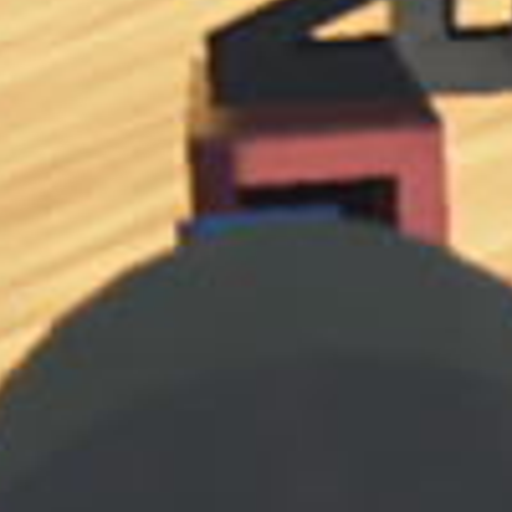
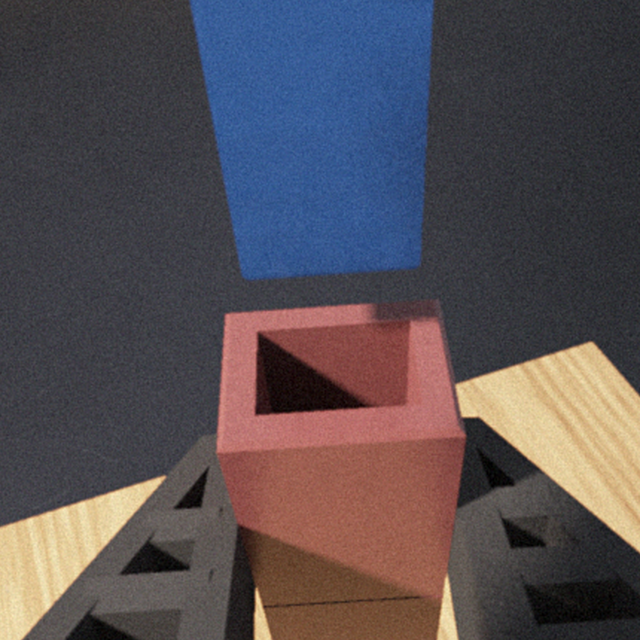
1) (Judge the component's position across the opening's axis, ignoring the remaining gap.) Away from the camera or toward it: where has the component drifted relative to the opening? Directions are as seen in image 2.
Away from it
